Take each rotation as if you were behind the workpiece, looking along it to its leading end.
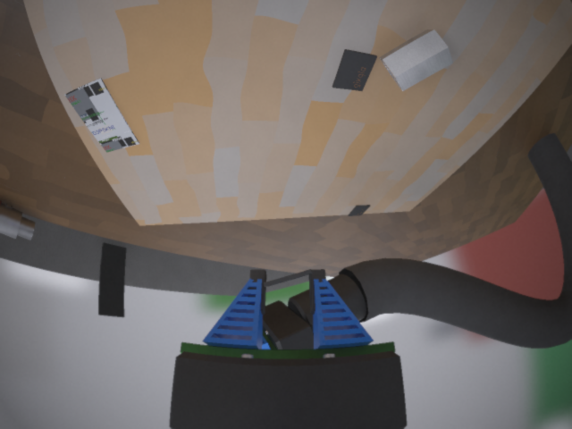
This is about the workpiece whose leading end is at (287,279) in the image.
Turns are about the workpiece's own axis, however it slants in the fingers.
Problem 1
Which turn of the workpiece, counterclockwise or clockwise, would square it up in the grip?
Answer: Clockwise
